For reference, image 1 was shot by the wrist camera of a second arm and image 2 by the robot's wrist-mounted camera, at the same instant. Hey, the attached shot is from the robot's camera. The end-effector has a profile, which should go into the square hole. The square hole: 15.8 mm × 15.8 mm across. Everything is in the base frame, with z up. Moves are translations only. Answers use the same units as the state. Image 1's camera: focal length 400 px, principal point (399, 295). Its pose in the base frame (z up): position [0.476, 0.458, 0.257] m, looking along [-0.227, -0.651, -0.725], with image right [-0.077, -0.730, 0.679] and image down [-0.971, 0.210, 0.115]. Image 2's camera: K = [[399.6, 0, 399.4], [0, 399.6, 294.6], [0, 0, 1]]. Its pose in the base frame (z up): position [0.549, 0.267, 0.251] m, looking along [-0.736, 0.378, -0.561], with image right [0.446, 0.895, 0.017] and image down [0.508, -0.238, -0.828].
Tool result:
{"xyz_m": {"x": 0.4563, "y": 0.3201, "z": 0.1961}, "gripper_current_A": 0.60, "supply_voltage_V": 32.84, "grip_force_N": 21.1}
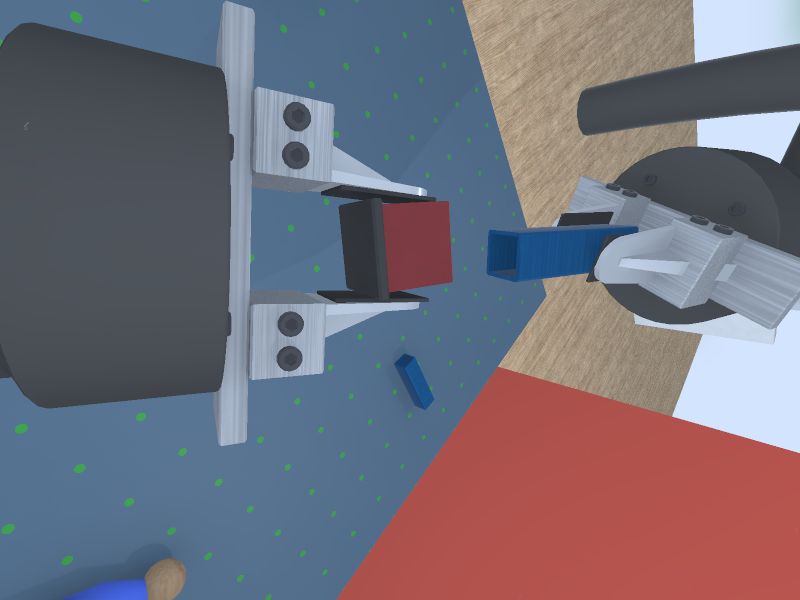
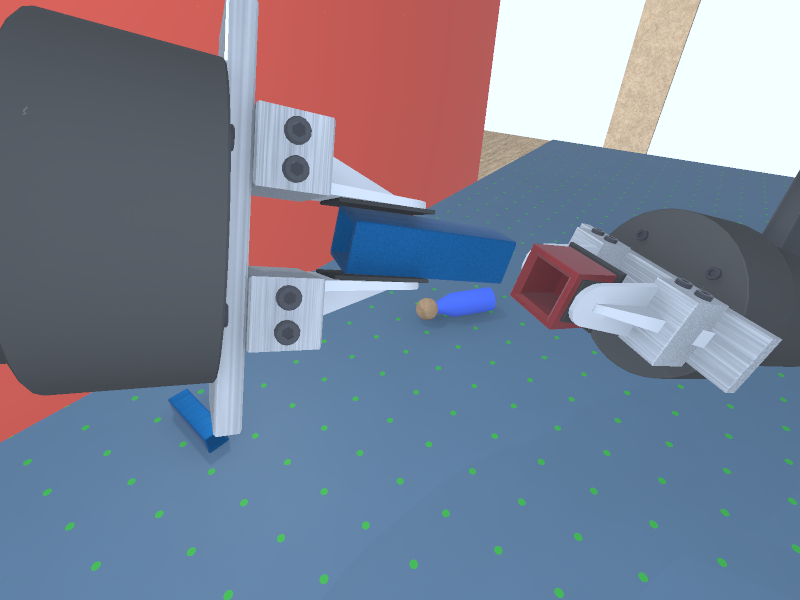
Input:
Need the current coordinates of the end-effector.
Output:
{"x": 0.4563, "y": 0.3201, "z": 0.1961}
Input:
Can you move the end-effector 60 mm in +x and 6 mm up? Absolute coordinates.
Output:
{"x": 0.5163, "y": 0.3201, "z": 0.2021}
